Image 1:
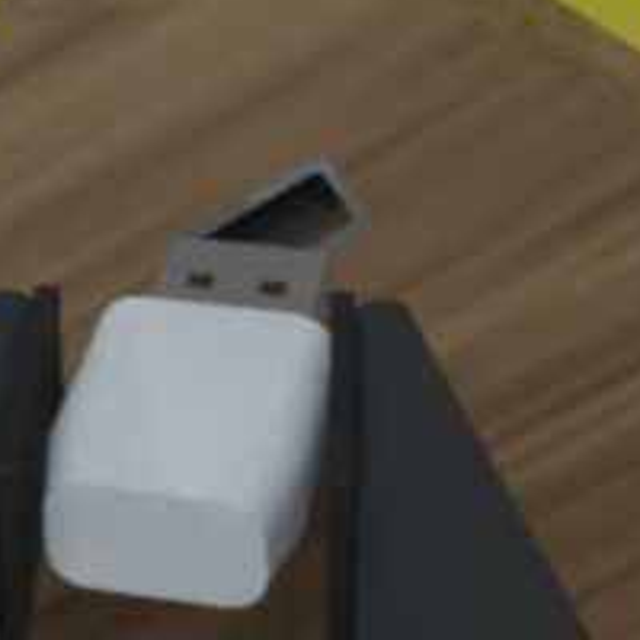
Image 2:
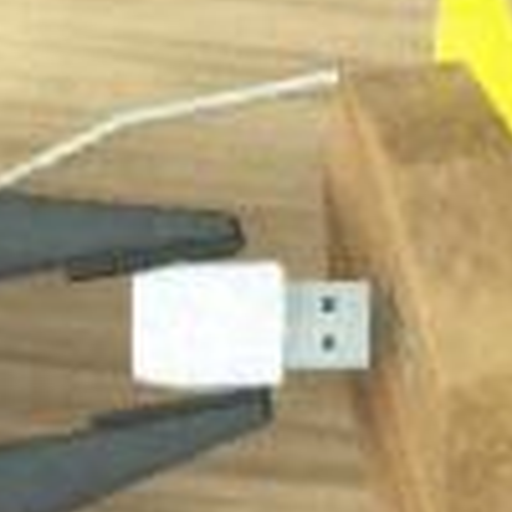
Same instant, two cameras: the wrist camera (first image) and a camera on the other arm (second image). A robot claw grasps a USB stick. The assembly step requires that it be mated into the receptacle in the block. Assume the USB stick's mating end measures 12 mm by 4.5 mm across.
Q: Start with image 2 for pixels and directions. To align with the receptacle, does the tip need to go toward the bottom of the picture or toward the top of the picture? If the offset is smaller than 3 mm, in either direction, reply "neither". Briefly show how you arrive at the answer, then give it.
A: Tip at (369, 324), receptacle at (399, 327)
Gap along the axis ≈ 4.0 mm
Pushed straight in, it lands at (396, 319)
Its miss has a component of 8.1 px toward the top of the picture
Scale that way ≈ 7.2 px/mm
Offset = 8.1 / 7.2 = 1.1 mm
=> neither
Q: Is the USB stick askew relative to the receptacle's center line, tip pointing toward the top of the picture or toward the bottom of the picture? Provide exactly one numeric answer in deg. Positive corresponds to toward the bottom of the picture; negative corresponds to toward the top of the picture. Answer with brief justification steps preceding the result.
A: Tip at (369, 324)
30 mm back along its center line: (152, 326)
If it were straight, that would be at (156, 360)
The difference has a component of 34.5 px toward the top of the picture
At about 7.3 px/mm, that's 34.5 / 7.3 = 4.7 mm
Its tail end leans asin(4.7 / 30) = 9° that way, so its tip points toward the bottom of the picture
=> 9
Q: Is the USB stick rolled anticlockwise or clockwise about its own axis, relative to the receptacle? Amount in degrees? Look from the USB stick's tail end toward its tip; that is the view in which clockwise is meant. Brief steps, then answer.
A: Across its tip, its midline runs from (368, 281) to (369, 367)
Matched to the receptacle, that would run from (367, 289) to (371, 359)
So it's rolled about 34° clockwise
=> 34 degrees clockwise
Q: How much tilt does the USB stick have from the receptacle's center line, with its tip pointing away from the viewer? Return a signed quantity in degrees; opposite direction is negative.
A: -6
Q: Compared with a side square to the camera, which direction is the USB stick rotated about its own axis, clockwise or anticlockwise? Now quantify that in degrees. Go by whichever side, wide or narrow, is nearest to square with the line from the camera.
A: Can't tell exactly from this view: somewhere between 5 degrees clockwise and 23 degrees anticlockwise. I'd look again from closer, or from another side.
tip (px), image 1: (252, 267)
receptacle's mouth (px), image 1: (268, 235)
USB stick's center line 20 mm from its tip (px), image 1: (195, 427)
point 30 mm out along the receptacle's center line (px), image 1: (256, 443)
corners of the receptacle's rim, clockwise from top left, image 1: (181, 249), (319, 168), (357, 221), (219, 301)
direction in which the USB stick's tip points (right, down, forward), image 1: [0.26, -0.42, 0.87]
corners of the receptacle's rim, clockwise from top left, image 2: (389, 280), (412, 353), (409, 375), (386, 302)
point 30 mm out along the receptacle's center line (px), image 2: (186, 363)
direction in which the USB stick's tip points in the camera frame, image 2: [1.00, -0.01, 0.07]
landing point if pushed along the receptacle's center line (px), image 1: (254, 244)
